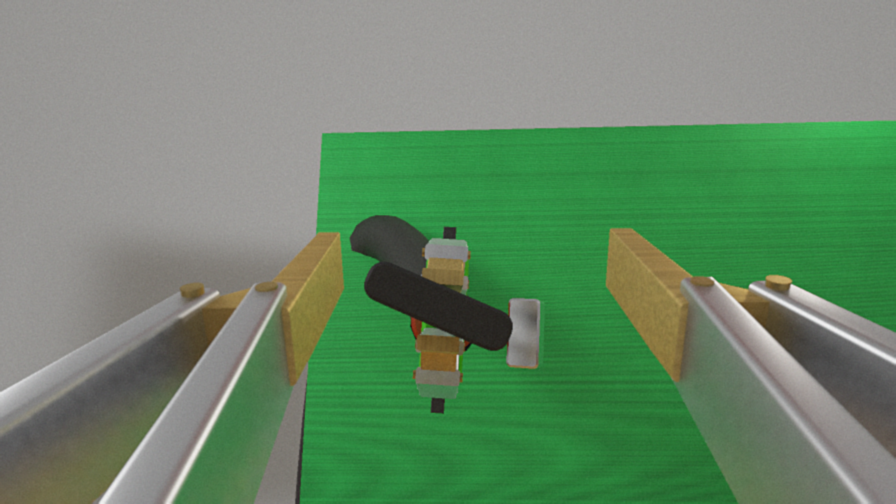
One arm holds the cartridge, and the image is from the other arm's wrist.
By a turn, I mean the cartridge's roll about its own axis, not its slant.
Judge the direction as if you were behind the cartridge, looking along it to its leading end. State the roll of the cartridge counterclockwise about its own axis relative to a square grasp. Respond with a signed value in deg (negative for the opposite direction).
19
